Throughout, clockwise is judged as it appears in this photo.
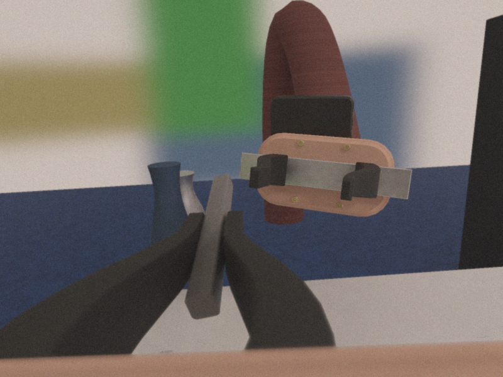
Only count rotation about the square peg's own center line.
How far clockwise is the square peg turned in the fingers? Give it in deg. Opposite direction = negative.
-12.0
